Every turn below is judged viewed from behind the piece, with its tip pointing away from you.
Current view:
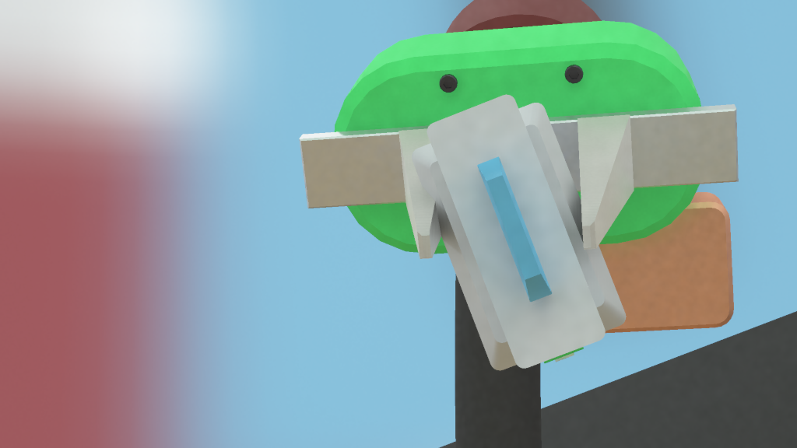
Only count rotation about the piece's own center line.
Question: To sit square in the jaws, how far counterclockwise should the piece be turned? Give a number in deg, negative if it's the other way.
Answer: 18
